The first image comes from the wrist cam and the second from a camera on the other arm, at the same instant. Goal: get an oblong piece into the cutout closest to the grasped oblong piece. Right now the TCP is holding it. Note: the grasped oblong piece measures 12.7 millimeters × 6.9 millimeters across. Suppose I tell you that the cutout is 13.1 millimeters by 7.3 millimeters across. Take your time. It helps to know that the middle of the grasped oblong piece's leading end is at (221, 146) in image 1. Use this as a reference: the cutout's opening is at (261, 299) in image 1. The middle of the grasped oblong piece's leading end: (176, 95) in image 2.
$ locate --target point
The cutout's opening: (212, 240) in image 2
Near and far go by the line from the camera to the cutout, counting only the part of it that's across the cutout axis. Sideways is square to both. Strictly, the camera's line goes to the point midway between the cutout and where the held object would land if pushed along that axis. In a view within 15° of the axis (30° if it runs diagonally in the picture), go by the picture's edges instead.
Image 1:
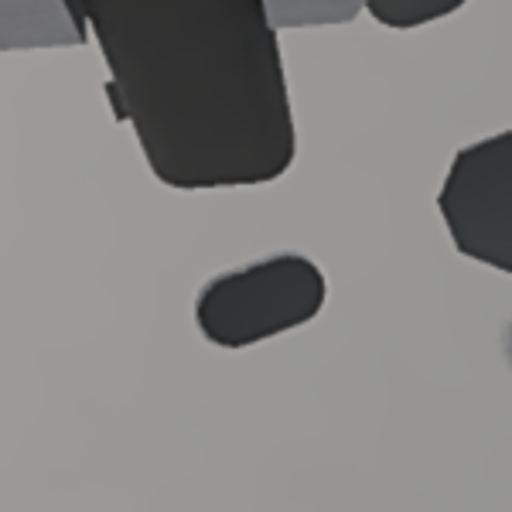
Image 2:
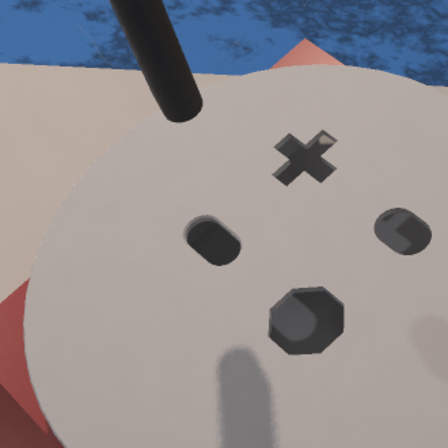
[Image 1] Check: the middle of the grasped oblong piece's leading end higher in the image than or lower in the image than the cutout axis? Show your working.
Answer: Tip at (221, 146), cutout at (261, 299)
Gap along the axis ≈ 39.2 mm
Pushed straight in, it lands at (248, 250)
Its miss has a component of 49.1 px up in the image
Scale that way ≈ 9.81 px/mm
Offset = 49.1 / 9.81 = 5.0 mm
So: higher
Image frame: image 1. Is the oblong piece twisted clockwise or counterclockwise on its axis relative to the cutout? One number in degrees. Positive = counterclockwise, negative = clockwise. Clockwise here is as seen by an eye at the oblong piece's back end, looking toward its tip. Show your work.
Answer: Across its tip, its midline runs from (147, 152) to (294, 140)
Matched to the cutout, that would run from (152, 173) to (290, 120)
So it's rolled about 17° clockwise
So: -17
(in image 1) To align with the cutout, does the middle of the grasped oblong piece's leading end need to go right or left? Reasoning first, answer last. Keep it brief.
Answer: Tip at (221, 146), cutout at (261, 299)
Gap along the axis ≈ 39.2 mm
Pushed straight in, it lands at (248, 250)
Its miss has a component of 14.4 px left
Scale that way ≈ 10.0 px/mm
Offset = 14.4 / 10.0 = 1.4 mm
So: right
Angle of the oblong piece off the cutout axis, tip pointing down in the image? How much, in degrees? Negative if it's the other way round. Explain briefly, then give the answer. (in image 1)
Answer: Tip at (221, 146)
30 mm back along its center line: (188, 36)
If it were straight, that would be at (193, 37)
The difference has a component of 1.3 px up in the image
At about 13.08 px/mm, that's 1.3 / 13.08 = 0.1 mm
Its back end leans asin(0.1 / 30) = 0° that way
So: 0
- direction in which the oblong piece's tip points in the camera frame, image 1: [0.02, 0.30, 0.95]
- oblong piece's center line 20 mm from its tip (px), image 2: (139, 9)
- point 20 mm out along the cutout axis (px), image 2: (183, 180)
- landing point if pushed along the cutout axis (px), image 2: (233, 224)
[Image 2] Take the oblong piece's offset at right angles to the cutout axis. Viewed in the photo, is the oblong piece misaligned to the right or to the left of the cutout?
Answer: Right
